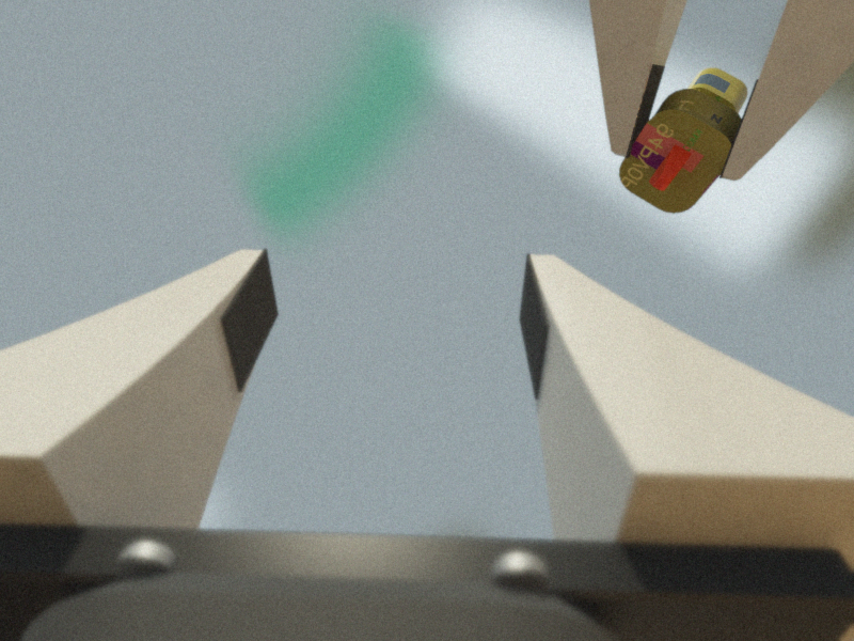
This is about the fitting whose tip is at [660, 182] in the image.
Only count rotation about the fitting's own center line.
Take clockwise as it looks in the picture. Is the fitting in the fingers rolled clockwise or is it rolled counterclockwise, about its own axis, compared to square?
clockwise
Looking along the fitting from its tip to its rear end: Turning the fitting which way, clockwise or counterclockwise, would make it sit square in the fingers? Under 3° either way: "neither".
counterclockwise
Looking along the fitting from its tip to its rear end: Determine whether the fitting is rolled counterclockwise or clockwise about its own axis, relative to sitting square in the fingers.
clockwise
